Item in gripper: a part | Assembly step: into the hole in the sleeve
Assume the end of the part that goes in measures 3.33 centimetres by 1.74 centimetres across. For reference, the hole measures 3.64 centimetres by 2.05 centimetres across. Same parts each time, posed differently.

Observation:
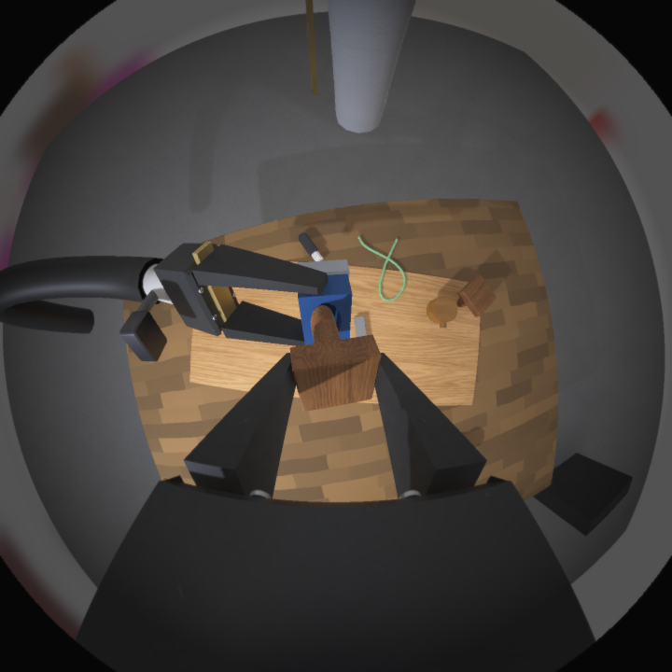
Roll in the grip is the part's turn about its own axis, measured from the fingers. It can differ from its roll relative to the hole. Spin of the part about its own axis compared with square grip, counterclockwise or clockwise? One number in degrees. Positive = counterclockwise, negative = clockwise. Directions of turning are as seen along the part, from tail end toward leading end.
+1
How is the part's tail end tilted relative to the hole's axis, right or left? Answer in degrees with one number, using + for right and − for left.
+6
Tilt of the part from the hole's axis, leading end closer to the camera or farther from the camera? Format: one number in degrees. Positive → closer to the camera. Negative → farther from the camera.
-3
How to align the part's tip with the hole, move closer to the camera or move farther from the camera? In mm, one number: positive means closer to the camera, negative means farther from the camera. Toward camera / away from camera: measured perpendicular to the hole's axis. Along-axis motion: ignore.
-3.0
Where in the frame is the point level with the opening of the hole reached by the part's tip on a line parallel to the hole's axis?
(322, 319)

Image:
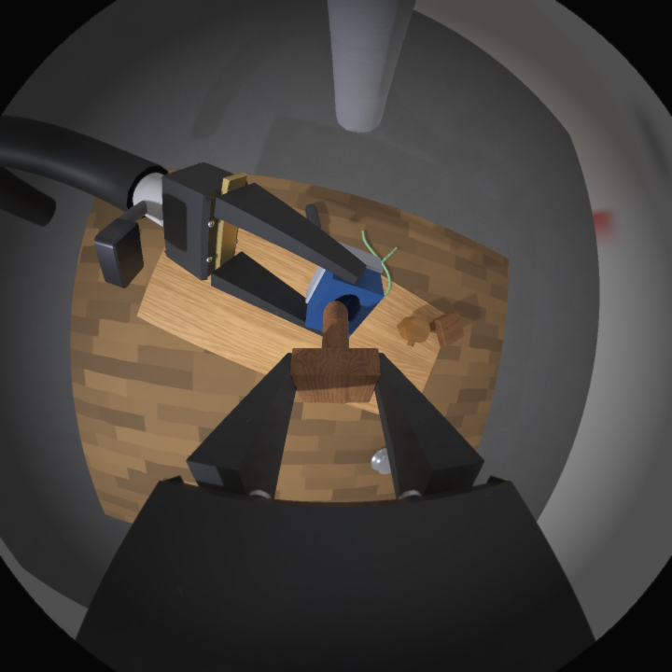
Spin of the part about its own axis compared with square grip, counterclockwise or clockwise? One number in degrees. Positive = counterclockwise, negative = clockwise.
0
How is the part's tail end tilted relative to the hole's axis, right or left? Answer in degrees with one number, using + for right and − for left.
0
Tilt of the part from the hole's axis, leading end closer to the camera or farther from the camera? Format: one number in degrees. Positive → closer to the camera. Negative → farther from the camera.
+2
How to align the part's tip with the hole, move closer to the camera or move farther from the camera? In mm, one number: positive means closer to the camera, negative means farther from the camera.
+3.3
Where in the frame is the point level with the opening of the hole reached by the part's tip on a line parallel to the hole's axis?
(335, 315)

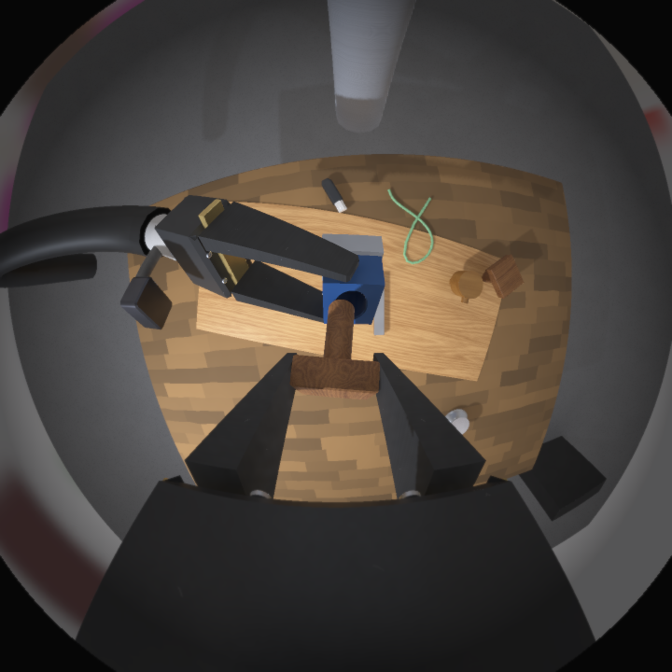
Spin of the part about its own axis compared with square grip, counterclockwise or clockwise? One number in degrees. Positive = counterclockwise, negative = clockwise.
0
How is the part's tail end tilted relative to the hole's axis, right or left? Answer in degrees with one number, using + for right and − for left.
-5
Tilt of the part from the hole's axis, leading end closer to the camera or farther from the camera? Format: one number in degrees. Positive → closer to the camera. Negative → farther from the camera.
+5
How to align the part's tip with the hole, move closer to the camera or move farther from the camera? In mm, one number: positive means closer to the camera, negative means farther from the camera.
+2.4
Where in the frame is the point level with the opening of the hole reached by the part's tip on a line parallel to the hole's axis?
(341, 308)

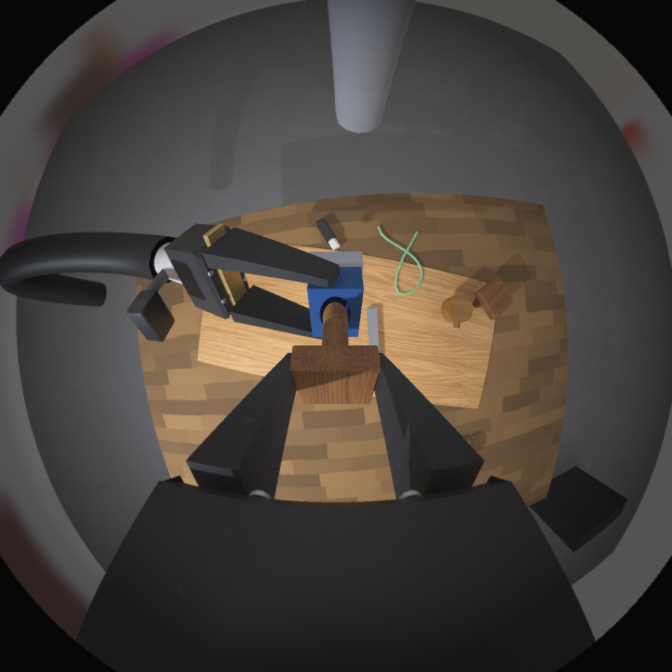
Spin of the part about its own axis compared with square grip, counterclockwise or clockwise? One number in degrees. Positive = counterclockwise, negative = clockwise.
0
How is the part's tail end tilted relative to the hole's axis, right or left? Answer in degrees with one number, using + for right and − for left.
0
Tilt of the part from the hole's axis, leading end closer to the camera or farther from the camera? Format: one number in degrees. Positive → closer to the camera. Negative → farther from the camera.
0
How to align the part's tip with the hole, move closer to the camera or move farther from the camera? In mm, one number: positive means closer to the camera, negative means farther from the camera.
0.0
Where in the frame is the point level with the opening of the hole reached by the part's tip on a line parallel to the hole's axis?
(335, 315)

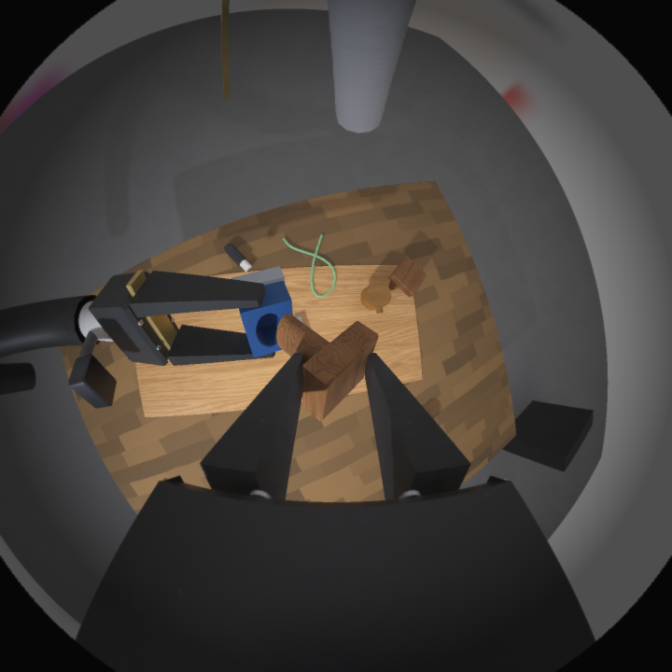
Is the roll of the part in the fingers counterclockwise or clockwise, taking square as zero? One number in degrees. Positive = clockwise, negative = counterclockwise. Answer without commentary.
+10
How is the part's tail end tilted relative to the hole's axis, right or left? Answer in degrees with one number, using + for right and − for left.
+26
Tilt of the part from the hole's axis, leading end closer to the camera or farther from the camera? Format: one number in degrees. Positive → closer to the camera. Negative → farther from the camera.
+3
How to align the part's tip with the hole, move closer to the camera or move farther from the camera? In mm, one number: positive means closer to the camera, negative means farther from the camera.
-9.7
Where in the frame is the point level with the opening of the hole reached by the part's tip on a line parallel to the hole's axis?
(281, 318)

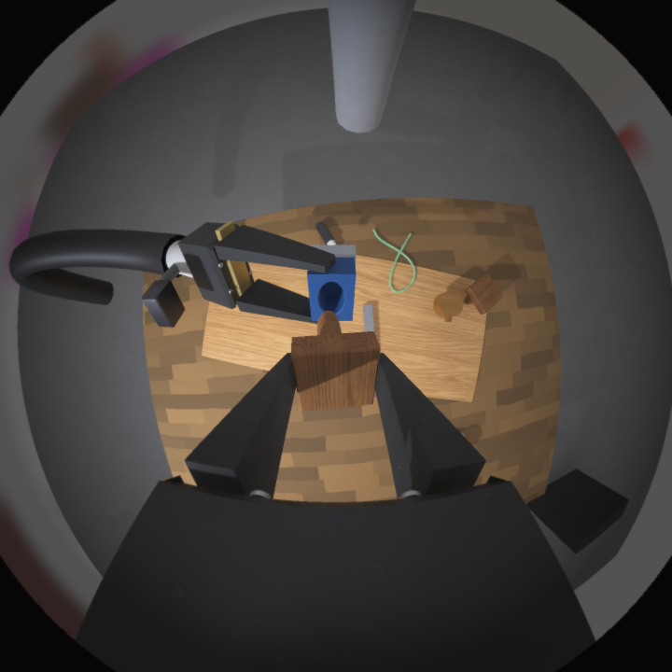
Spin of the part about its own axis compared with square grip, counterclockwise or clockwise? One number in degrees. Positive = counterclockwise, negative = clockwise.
+1
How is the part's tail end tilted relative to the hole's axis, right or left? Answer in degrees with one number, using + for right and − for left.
+6
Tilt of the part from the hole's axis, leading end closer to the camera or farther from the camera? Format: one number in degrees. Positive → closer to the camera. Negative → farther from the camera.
-17
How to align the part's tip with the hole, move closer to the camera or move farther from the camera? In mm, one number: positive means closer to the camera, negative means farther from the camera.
+3.2
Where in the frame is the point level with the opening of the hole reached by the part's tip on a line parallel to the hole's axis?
(329, 302)

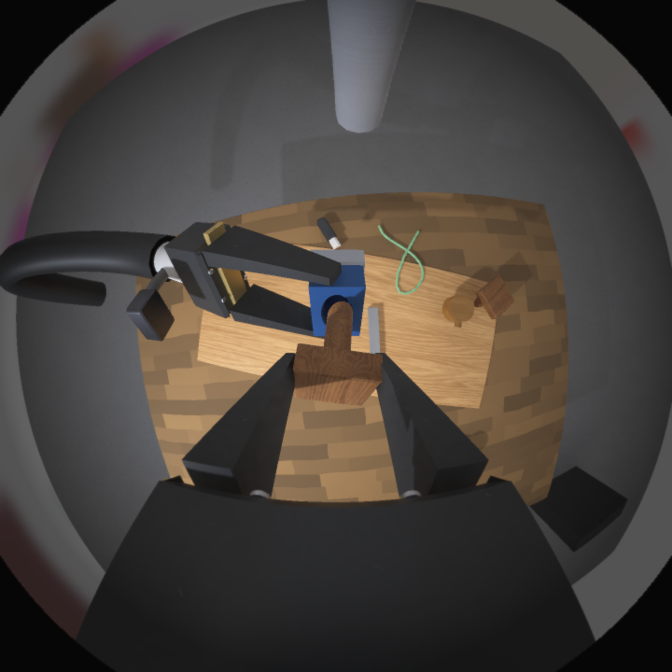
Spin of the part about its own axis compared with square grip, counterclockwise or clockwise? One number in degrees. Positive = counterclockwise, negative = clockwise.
-8
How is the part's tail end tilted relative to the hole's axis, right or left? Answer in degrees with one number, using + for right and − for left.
-5
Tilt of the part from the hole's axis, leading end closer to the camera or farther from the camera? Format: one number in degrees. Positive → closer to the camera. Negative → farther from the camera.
+4
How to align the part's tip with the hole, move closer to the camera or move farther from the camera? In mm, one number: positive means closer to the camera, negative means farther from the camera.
-0.6
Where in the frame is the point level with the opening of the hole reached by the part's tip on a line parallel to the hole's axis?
(339, 313)

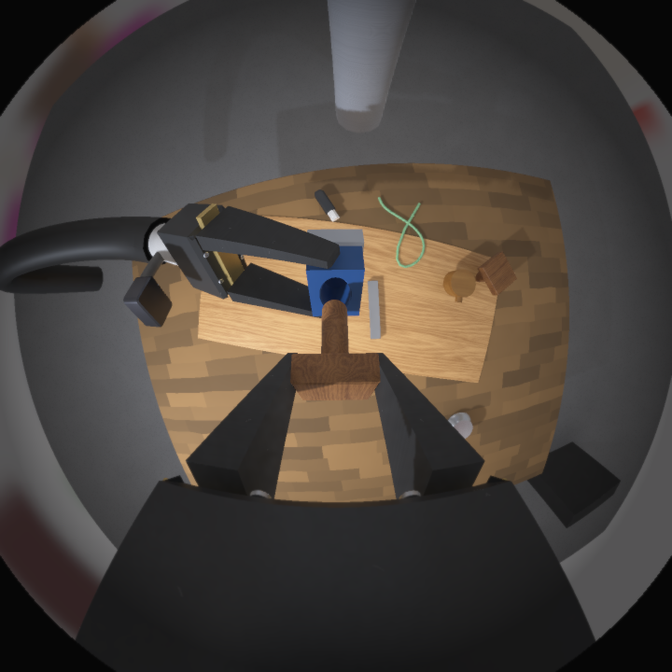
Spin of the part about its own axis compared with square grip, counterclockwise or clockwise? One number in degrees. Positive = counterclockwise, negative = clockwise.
0
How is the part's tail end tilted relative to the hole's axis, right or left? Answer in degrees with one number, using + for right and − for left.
0
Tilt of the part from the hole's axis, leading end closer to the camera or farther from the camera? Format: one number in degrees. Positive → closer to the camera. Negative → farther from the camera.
+3
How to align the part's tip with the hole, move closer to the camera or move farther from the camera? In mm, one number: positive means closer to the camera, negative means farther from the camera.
+4.1
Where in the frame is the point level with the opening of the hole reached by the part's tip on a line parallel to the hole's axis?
(334, 299)
